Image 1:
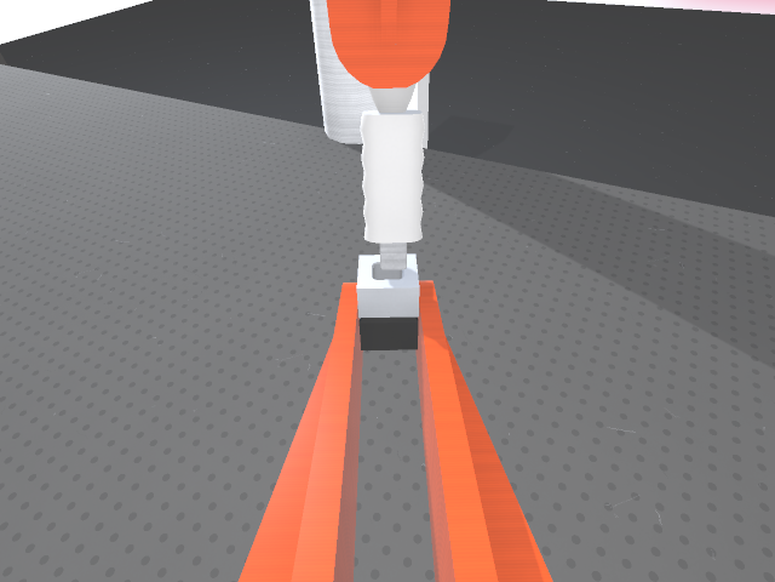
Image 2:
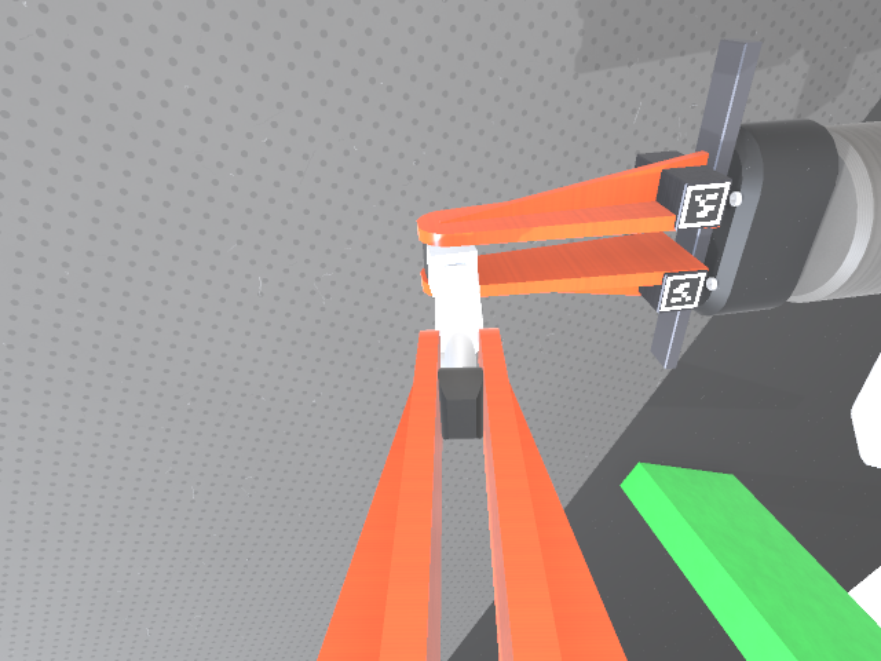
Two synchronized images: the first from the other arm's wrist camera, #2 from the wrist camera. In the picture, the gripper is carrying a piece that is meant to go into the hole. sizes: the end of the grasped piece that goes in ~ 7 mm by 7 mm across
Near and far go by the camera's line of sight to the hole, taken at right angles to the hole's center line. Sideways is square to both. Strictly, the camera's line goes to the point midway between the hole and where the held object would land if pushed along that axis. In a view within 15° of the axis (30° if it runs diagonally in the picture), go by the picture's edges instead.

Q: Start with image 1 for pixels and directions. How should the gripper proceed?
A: Tilt the piece's back end 10° towards the camera, pivoting on its tip. Shift the piece 1.5 mm left. Then guide it straight in.
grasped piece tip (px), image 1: (393, 264)
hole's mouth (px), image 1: (387, 270)
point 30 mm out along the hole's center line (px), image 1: (385, 163)
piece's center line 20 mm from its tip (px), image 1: (392, 190)
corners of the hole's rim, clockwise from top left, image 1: (373, 262), (401, 262), (402, 278), (372, 279)
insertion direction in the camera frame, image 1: [0.02, 0.80, 0.60]
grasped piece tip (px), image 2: (457, 273)
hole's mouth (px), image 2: (454, 274)
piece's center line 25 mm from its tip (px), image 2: (458, 311)
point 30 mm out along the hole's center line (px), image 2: (473, 319)
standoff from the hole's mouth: 2.1 mm
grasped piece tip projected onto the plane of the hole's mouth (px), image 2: (456, 270)
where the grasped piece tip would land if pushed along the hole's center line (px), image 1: (393, 271)
